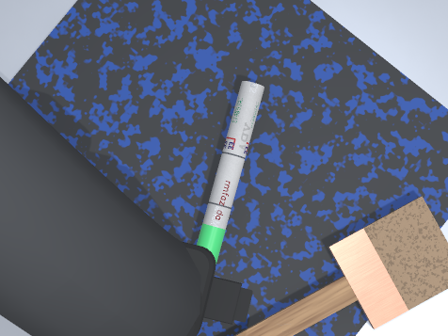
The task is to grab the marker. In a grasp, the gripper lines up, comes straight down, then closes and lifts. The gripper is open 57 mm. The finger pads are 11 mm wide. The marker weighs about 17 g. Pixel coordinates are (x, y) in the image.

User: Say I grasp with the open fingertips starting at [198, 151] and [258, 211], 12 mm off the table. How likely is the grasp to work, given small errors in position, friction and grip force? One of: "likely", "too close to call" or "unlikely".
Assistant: unlikely
